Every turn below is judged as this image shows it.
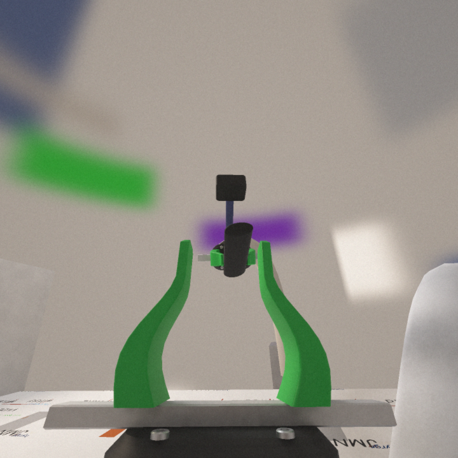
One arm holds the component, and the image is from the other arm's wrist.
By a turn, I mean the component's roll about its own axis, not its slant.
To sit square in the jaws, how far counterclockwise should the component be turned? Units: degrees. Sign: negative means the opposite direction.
-12

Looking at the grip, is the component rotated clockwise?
No
